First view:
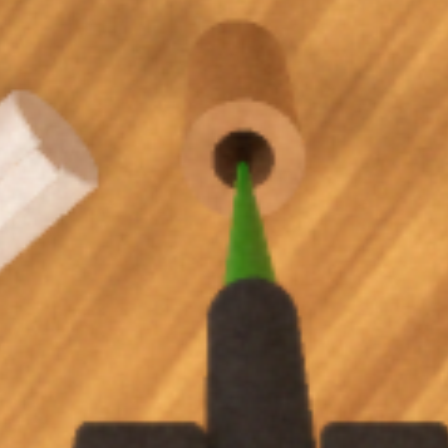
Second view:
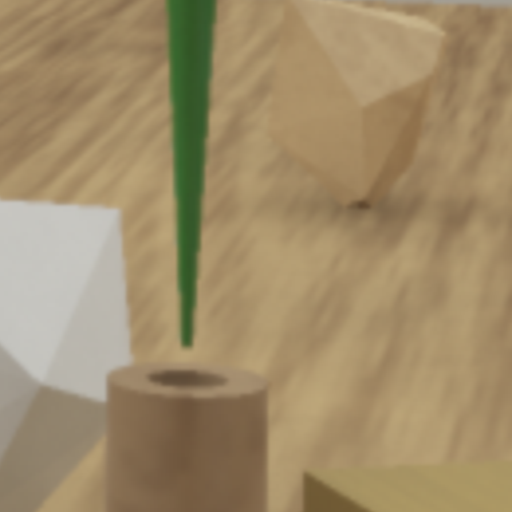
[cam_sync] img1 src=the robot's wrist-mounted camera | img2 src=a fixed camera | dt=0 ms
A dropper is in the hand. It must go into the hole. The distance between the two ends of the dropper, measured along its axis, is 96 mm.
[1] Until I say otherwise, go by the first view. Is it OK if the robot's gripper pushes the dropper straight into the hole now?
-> Yes. It's lined up and straight, so slide it straight in.
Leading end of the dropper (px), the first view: [242, 167]
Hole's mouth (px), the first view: [243, 159]
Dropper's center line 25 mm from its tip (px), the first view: [247, 243]
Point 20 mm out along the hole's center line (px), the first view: [246, 217]
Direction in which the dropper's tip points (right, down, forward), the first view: [0.00, -0.18, 0.98]
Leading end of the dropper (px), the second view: [186, 348]
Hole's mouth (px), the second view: [187, 379]
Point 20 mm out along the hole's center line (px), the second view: [190, 165]
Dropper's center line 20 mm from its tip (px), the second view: [189, 134]
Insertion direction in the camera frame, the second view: [-0.01, 1.00, 0.00]
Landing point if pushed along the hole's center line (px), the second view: [186, 379]
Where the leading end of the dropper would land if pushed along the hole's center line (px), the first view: [242, 159]
